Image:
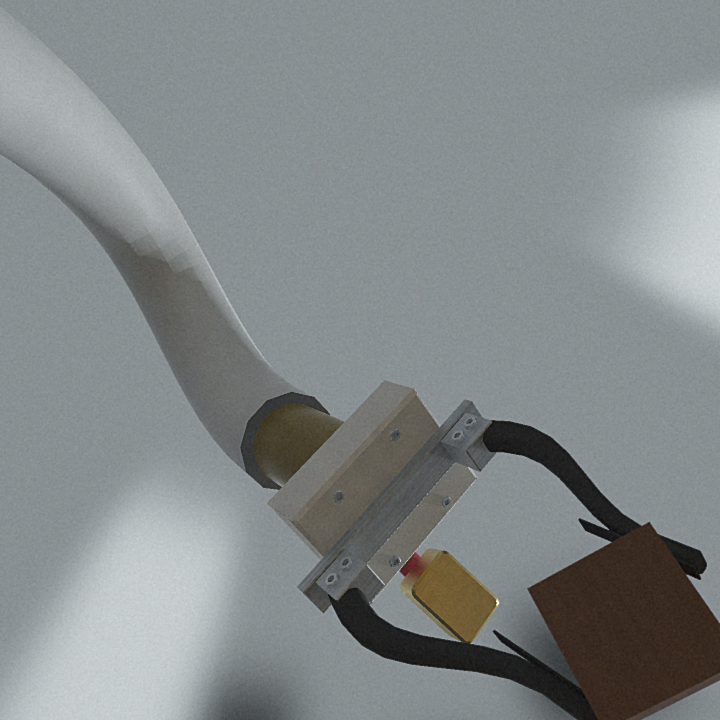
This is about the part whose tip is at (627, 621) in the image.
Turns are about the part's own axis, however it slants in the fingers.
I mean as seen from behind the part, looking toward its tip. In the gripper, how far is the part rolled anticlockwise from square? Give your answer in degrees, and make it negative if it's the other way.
26
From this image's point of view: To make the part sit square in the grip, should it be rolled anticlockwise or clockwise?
Anticlockwise
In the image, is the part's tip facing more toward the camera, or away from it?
Toward
